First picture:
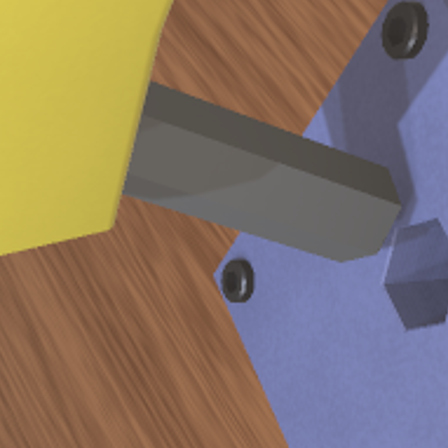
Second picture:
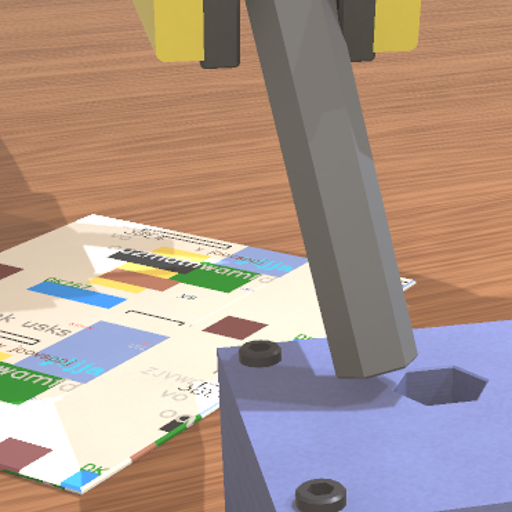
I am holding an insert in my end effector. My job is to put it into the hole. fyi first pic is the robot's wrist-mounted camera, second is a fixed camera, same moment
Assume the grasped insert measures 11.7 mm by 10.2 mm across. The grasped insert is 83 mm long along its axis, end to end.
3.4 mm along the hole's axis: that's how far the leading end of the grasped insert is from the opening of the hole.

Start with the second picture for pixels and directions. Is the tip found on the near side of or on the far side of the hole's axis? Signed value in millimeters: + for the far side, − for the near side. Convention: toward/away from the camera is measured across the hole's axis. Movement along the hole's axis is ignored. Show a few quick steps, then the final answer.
The second picture: tip at (378, 368), hole at (440, 384)
The first picture: tip at (366, 216), hole at (419, 275)
Let g be the gap along the axis, d the offset away from the second picture's camera, and s the offset to the right in the second picture
s ≈ -8.6 mm
In the second picture it looks 2.2 mm out along the axis: 0.91 g + 0.42 d + 0.01 s = 2.2
In the first picture it looks 5.9 mm out along the axis: 0.76 g - 0.6 d - 0.24 s = 5.9
Solving: g = 3.4 mm, d = -2.0 mm
Answer: -2.0

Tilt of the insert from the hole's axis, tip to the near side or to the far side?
near side

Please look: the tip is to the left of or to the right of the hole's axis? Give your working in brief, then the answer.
Tip at (378, 368), hole at (440, 384)
Gap along the axis ≈ 3.4 mm
Pushed straight in, it lands at (378, 391)
Its miss has a component of 62.3 px left
Scale that way ≈ 7.22 px/mm
Offset = 62.3 / 7.22 = 8.6 mm
Answer: left
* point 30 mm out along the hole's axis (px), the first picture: (198, 294)
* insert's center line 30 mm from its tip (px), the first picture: (166, 148)
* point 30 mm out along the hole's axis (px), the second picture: (442, 177)
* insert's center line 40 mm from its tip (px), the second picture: (309, 78)
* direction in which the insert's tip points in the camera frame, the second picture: [0.21, 0.95, 0.22]
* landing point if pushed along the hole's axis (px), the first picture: (389, 215)

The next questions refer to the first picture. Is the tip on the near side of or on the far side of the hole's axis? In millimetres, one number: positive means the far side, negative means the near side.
5.3

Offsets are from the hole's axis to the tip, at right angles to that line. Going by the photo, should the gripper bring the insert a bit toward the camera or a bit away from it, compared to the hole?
A bit toward the camera, 5.3 mm.
